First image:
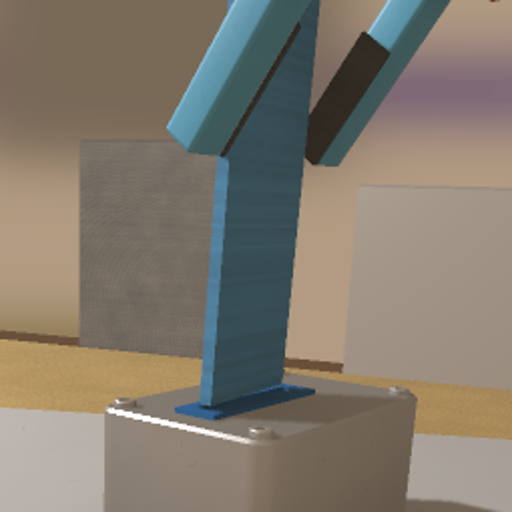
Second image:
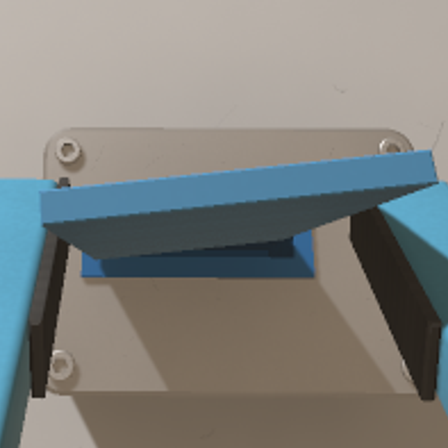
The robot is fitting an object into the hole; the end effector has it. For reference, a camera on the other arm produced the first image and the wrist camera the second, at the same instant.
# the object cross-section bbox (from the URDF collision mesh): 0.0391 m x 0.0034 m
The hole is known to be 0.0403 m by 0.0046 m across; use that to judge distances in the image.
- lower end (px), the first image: [243, 393]
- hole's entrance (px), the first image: [249, 397]
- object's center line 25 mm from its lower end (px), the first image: [251, 299]
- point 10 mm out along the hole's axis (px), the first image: [251, 360]
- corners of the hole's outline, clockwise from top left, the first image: [196, 407], [282, 386], [296, 388], [210, 410]
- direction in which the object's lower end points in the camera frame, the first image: [-0.06, 0.95, 0.32]
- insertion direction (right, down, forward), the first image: [-0.03, 0.95, 0.30]
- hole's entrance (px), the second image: [197, 245]
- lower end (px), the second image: [188, 241]
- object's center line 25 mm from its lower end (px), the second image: [195, 233]
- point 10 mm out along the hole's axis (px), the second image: [200, 241]
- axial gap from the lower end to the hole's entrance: 1 mm
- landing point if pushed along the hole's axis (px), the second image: [188, 242]
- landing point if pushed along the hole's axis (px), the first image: [242, 398]
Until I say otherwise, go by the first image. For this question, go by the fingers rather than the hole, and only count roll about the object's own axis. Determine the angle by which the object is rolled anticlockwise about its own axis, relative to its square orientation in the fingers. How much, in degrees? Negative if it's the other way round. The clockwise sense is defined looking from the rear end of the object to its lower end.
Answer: 6
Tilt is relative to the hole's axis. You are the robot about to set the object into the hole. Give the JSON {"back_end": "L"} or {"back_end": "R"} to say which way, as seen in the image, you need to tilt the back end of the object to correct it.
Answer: {"back_end": "L"}
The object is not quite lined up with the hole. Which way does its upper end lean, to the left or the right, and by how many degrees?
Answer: To the right, 2°
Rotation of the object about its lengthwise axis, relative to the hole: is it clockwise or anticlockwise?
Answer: anticlockwise
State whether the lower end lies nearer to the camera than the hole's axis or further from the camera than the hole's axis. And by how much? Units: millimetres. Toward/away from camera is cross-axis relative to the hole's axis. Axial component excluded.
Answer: 1 mm nearer
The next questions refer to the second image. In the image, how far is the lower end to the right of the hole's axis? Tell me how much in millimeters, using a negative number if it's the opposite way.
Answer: -2
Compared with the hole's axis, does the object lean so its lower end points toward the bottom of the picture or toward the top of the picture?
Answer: up
